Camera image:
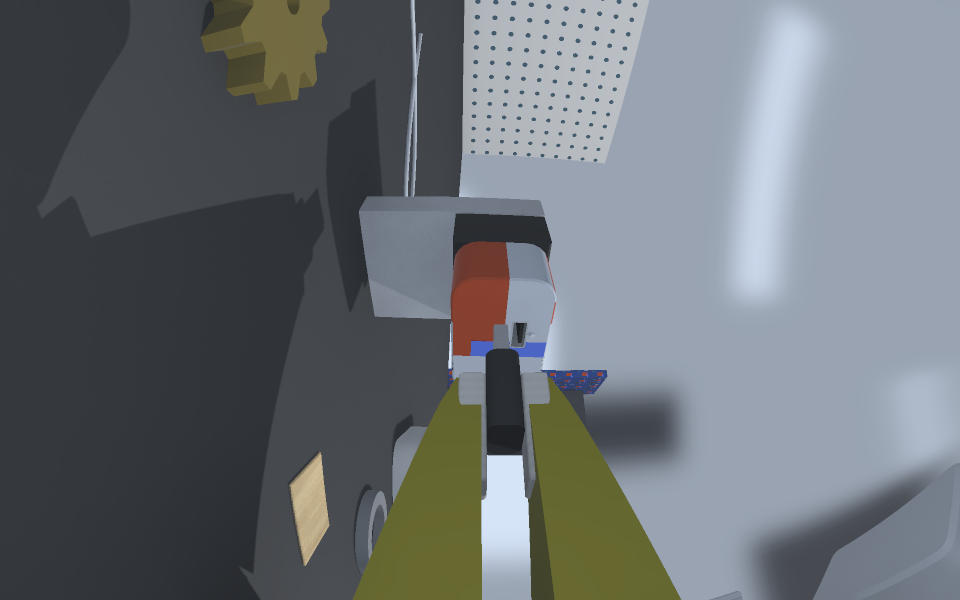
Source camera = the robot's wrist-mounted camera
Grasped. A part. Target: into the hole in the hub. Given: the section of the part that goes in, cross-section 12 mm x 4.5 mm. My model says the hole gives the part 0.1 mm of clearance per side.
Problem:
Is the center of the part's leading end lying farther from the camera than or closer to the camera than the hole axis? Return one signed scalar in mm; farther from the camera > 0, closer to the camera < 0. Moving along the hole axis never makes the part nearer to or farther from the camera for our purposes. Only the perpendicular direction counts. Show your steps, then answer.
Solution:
Leading end at (500, 337), hole at (518, 335)
Gap along the axis ≈ 11.7 mm
Pushed straight in, it lands at (498, 313)
Its miss has a component of 23.0 px closer to the camera
Scale that way ≈ 2.05 px/mm
Offset = 23.0 / 2.05 = 11.2 mm
Answer: -11.2

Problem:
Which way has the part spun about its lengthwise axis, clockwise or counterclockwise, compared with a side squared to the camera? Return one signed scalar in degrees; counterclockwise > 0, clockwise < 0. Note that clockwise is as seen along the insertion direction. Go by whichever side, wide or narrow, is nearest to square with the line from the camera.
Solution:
-4

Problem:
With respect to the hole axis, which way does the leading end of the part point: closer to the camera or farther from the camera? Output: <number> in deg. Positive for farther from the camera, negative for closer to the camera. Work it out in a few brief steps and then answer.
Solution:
Leading end at (500, 337)
30 mm back along its center line: (503, 415)
If it were straight, that would be at (504, 412)
The difference has a component of 2.2 px farther from the camera
At about 2.03 px/mm, that's 2.2 / 2.03 = 1.1 mm
Its tail end leans asin(1.1 / 30) = 2° that way, so its leading end points closer to the camera
Answer: -2
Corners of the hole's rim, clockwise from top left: (513, 322), (527, 322), (523, 346), (510, 346)
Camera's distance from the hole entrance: 14.7 cm
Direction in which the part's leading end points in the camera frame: [0.00, -0.66, 0.75]
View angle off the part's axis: 46°
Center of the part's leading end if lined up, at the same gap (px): (521, 358)
